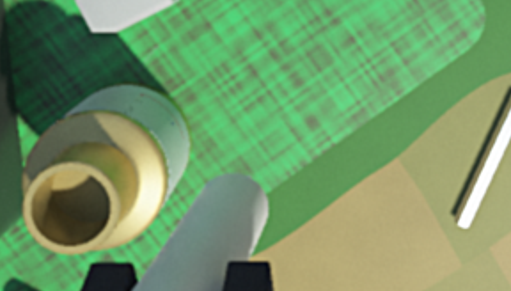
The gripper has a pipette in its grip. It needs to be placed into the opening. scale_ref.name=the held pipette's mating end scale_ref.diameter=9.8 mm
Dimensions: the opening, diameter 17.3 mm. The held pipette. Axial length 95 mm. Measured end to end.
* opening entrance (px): [71, 208]
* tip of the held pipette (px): [247, 180]
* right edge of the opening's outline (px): [111, 207]
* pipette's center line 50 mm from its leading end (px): [189, 285]
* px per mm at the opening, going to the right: 4.7
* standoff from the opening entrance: 0.026 m
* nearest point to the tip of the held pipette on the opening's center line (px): [30, 253]
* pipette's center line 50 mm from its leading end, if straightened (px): [208, 283]
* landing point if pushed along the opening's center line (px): [261, 144]
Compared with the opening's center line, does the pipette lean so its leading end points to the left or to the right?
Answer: right
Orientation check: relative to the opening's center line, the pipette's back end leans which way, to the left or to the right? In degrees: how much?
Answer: left, 3 deg
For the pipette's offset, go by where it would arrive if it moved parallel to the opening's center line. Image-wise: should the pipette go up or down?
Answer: Down
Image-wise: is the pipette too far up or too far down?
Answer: Too far up
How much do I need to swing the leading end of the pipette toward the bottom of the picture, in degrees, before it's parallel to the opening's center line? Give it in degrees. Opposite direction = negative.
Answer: 0
